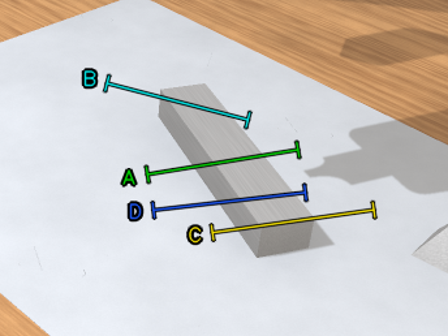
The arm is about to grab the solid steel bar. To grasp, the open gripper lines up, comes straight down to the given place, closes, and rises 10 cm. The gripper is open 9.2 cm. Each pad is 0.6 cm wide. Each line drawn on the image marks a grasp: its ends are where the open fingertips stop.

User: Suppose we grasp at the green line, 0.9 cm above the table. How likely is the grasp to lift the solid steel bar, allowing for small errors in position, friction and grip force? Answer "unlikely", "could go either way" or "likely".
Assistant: likely
